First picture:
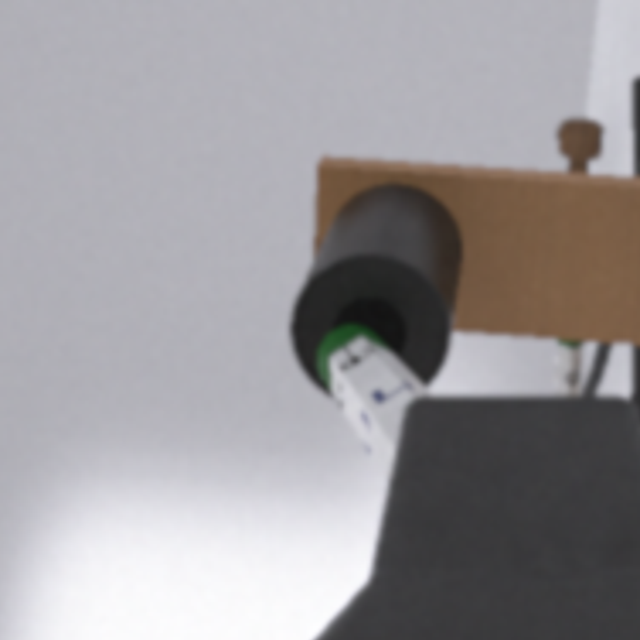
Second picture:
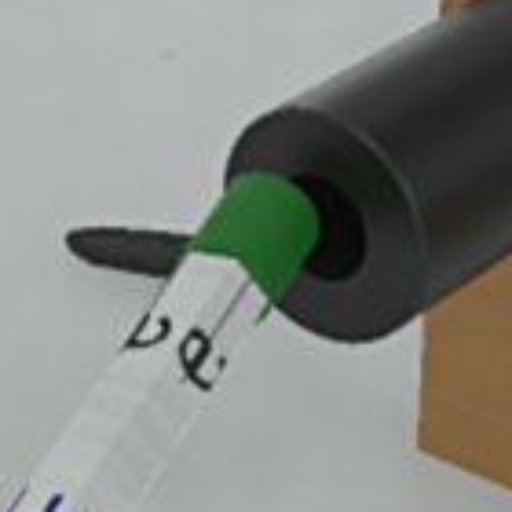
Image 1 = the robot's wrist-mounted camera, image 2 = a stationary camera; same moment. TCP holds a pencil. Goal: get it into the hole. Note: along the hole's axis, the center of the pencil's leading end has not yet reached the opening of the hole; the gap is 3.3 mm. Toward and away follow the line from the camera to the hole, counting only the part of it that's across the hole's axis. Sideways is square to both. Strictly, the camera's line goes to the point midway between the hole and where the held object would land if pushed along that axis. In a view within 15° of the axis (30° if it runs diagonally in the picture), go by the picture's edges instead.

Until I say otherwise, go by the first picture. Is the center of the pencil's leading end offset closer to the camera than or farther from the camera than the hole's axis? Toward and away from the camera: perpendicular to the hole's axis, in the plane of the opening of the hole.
Farther

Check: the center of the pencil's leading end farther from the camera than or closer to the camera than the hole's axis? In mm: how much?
Farther, 3.5 mm

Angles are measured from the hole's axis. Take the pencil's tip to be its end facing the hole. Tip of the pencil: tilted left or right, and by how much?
Left by 10°

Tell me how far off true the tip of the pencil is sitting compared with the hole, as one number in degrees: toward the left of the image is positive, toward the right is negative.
10°

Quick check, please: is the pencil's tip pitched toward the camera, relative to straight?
No

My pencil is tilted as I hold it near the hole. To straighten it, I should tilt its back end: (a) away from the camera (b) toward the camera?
a

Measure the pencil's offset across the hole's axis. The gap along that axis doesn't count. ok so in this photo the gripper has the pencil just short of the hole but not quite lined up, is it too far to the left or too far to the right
too far to the left

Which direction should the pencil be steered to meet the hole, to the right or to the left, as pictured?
It should be steered to the right.

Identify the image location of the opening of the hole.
(370, 332)

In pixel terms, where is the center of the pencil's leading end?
(349, 357)

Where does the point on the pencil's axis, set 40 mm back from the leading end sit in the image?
(390, 409)

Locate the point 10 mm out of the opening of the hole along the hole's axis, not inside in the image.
(363, 356)

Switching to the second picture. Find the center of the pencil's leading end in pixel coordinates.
(275, 207)

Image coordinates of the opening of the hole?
(319, 228)

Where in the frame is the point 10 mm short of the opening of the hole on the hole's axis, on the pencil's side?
(257, 266)

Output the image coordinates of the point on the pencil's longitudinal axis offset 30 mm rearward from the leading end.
(139, 411)

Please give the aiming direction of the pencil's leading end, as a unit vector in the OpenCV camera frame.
[0.45, -0.55, 0.71]

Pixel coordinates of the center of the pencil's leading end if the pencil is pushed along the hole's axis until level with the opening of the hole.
(296, 195)

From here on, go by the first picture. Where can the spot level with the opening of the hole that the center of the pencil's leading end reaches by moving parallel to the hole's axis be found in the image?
(352, 349)
